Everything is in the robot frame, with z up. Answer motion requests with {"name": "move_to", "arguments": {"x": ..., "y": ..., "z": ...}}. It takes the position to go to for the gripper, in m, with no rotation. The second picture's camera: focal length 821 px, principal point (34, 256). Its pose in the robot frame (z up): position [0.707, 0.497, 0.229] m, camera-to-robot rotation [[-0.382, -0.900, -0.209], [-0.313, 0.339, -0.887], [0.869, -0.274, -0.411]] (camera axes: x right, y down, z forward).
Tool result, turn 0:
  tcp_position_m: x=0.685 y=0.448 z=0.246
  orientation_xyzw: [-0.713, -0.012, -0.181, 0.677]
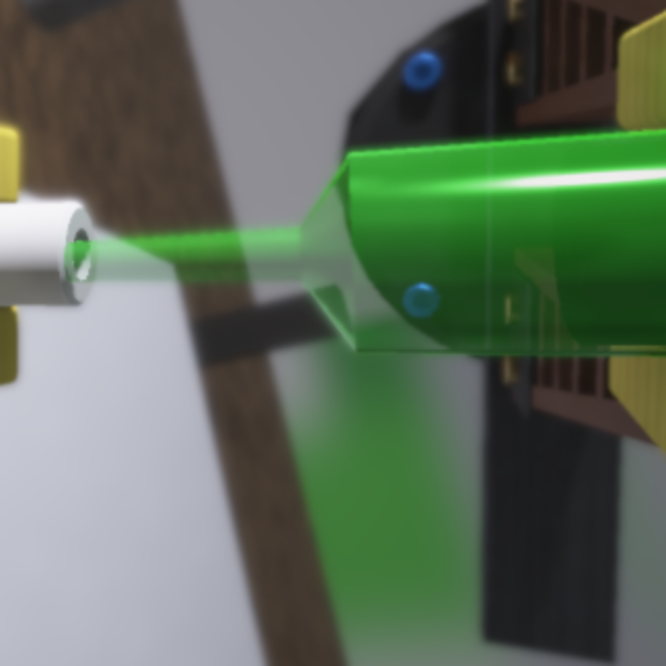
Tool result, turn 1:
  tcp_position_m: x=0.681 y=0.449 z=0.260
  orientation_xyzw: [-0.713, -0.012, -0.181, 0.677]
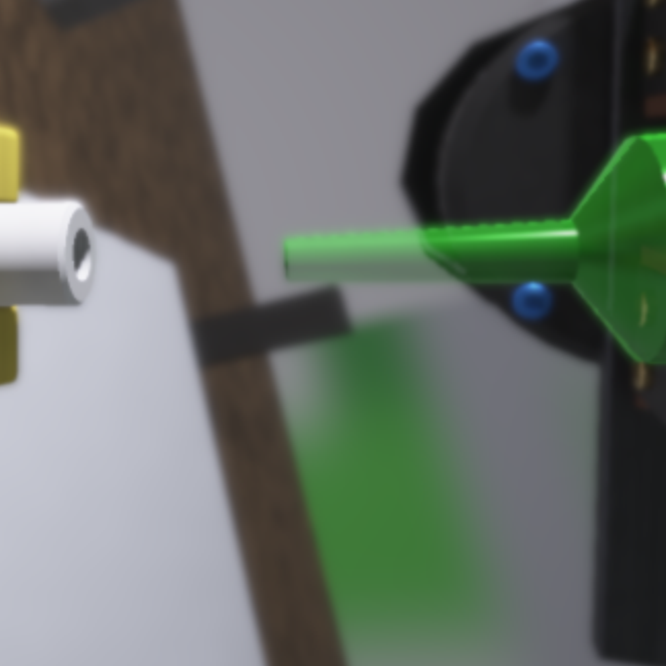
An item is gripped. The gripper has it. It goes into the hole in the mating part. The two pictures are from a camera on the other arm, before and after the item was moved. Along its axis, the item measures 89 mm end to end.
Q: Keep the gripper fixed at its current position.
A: {"name": "move_to", "arguments": {"x": 0.681, "y": 0.449, "z": 0.260}}
